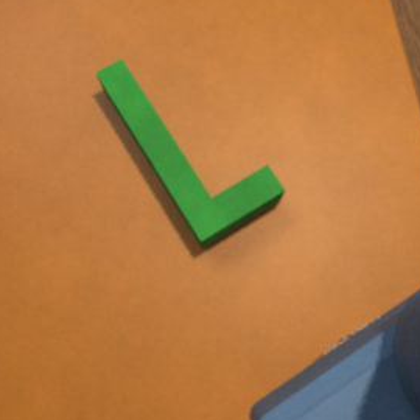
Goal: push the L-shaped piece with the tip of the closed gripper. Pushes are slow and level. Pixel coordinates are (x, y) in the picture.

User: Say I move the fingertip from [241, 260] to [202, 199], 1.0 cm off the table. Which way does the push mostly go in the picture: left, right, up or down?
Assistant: up

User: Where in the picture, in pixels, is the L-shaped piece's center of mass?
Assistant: [181, 163]

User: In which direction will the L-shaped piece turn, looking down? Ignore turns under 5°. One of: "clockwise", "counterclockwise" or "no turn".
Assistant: no turn
